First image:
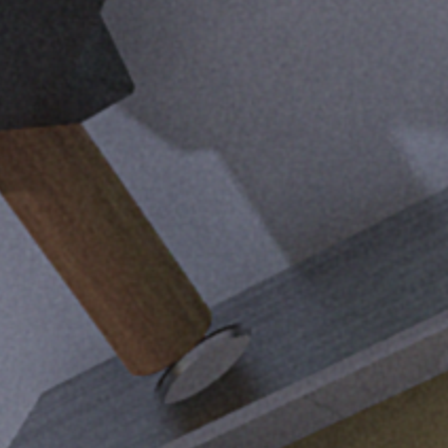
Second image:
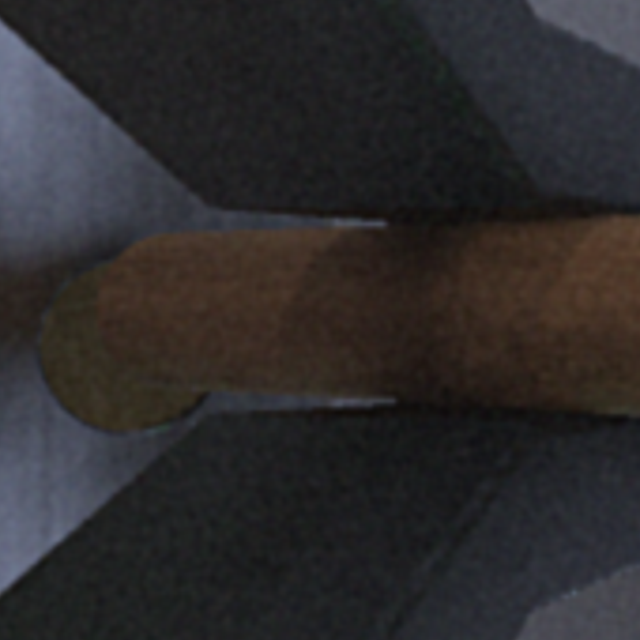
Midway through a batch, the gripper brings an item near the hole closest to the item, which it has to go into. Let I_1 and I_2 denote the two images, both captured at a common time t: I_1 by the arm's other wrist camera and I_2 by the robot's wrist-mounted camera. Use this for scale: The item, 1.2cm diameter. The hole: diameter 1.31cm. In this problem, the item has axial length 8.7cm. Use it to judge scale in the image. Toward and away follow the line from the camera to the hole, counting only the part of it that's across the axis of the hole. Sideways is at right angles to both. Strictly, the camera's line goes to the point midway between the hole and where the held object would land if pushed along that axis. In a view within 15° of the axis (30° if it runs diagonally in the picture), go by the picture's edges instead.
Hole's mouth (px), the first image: (202, 361)
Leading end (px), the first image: (173, 345)
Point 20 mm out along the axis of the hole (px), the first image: (109, 229)
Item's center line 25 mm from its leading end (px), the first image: (56, 178)
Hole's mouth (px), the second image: (134, 346)
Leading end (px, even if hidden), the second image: (174, 311)
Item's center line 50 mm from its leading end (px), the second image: (595, 315)
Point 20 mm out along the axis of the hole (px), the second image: (276, 350)
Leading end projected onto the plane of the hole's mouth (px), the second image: (154, 310)
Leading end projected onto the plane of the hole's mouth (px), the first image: (187, 364)
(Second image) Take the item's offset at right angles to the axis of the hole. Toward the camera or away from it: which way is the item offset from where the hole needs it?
Away
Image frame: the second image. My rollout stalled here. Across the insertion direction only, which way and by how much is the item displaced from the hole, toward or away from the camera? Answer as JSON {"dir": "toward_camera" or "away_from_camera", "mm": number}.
{"dir": "away_from_camera", "mm": 1.4}
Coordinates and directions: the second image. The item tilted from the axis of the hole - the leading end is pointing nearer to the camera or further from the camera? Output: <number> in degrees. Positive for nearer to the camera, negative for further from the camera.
0
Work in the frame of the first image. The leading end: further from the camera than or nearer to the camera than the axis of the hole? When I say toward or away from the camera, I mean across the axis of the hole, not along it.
Further
